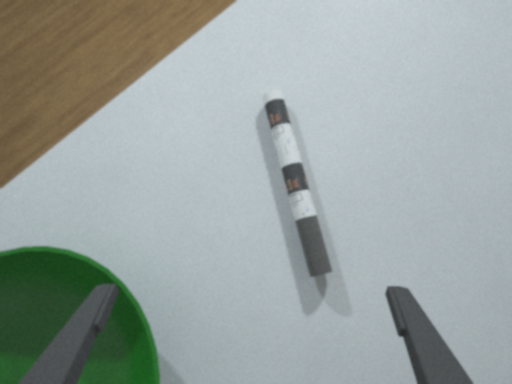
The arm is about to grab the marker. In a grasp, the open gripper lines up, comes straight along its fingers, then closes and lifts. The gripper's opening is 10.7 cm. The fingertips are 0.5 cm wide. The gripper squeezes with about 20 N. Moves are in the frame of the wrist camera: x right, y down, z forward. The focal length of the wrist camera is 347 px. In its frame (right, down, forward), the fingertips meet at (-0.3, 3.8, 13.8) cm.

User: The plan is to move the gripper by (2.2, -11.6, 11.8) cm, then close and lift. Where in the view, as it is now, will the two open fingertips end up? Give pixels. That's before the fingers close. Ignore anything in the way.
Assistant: (210, 88) and (355, 85)

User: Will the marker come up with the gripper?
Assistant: No.

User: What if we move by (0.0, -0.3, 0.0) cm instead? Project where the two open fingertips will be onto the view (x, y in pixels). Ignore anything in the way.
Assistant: (117, 279) and (385, 281)

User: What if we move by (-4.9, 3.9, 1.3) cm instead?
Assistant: (18, 367) and (259, 372)
